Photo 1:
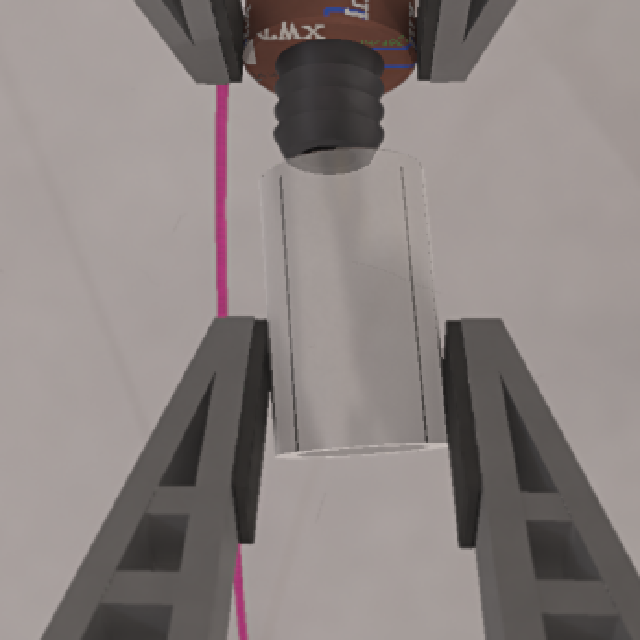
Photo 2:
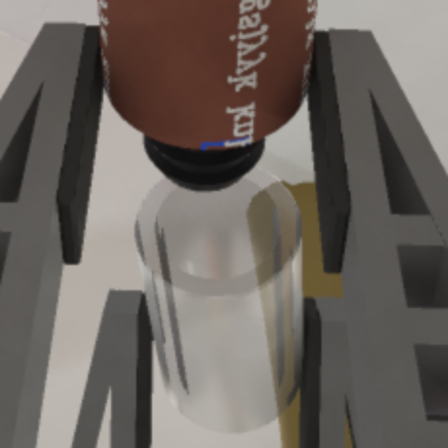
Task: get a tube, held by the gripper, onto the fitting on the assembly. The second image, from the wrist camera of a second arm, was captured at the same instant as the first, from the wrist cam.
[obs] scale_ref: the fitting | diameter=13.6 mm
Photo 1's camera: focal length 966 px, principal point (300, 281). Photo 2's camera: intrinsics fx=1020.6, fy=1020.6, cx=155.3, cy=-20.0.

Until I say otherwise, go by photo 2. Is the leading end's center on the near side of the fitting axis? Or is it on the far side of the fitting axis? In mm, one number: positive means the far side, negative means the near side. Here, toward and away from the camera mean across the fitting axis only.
-6
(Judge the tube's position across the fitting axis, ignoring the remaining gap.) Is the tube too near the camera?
Yes
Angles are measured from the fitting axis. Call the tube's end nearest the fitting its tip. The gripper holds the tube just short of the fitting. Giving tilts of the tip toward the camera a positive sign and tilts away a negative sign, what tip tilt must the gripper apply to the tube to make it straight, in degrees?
-3°
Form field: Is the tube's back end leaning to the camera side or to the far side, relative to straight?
The back end leans 3° to the far side.
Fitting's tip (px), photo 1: (328, 157)
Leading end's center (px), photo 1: (341, 176)
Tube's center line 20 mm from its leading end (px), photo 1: (354, 351)
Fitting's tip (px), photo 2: (203, 155)
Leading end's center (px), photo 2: (217, 223)
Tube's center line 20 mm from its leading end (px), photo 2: (226, 319)
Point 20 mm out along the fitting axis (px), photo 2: (201, 264)
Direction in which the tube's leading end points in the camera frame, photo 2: [-0.10, -0.75, -0.66]
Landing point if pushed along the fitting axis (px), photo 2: (218, 195)
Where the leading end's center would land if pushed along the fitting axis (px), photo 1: (341, 137)
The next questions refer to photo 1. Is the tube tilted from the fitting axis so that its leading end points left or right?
Left
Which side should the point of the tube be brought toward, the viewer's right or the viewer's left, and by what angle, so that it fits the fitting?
The viewer's right, 5°
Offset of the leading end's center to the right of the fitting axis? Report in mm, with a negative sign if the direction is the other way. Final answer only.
2
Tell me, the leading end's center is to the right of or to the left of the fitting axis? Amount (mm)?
2 mm right
